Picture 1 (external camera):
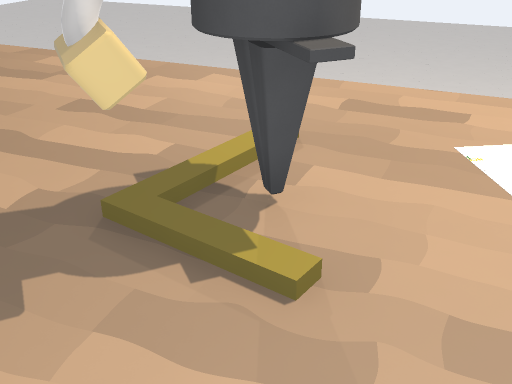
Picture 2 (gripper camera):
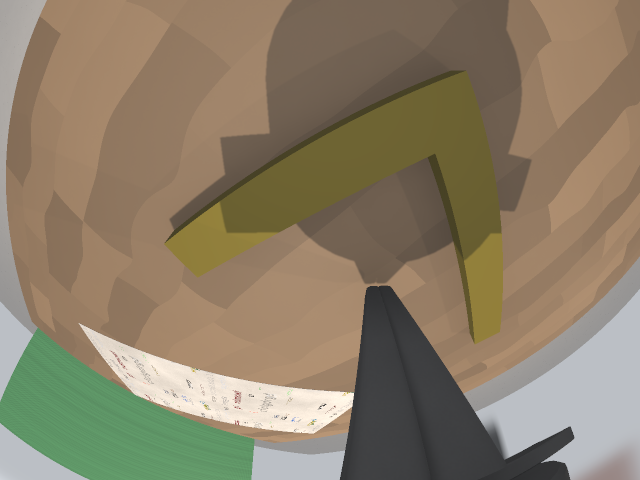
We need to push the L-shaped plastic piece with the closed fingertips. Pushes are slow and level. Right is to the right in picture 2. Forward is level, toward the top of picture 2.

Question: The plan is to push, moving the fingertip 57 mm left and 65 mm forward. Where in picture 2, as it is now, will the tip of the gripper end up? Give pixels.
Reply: (229, 153)

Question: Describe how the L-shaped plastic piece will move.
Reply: It slides, and turns clockwise by about 10° (seen from above).

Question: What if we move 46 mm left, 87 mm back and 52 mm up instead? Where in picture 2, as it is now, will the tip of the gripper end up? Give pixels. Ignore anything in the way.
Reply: (291, 441)
